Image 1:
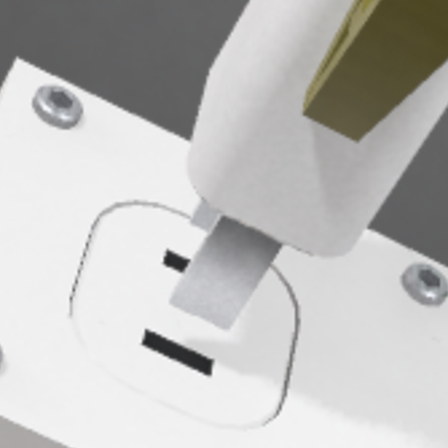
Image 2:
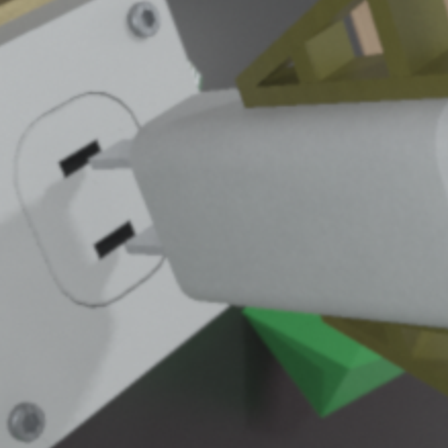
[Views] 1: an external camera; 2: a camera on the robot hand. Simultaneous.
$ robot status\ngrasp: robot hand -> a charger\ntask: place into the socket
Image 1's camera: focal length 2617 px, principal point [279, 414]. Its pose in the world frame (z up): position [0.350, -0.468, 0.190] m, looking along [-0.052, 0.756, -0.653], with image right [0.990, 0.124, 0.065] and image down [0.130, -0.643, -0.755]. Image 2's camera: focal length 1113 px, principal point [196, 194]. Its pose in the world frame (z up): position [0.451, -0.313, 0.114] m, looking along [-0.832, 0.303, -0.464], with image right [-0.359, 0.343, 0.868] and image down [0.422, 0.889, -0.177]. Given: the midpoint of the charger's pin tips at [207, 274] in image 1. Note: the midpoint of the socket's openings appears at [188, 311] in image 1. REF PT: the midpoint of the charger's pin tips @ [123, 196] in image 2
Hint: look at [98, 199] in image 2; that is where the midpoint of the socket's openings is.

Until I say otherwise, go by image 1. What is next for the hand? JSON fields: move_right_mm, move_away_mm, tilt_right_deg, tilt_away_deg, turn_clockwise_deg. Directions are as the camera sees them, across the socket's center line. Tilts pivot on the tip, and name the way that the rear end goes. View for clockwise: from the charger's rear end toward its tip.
{"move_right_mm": 0.3, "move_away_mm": 0.3, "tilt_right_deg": 0, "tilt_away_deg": 0, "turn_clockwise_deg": 0}
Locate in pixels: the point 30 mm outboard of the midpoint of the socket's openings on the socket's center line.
[327, 87]
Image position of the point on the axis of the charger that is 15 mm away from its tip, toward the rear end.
[276, 162]
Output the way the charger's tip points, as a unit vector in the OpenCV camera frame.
[-0.44, 0.65, 0.62]
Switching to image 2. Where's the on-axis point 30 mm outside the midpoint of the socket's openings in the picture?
[249, 200]
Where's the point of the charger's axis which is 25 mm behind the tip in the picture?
[252, 196]
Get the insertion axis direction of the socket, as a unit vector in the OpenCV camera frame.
[-0.66, 0.00, 0.75]
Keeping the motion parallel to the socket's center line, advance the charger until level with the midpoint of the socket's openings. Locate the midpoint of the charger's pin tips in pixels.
[99, 196]
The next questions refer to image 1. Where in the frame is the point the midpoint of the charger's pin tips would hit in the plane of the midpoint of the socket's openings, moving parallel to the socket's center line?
[184, 311]
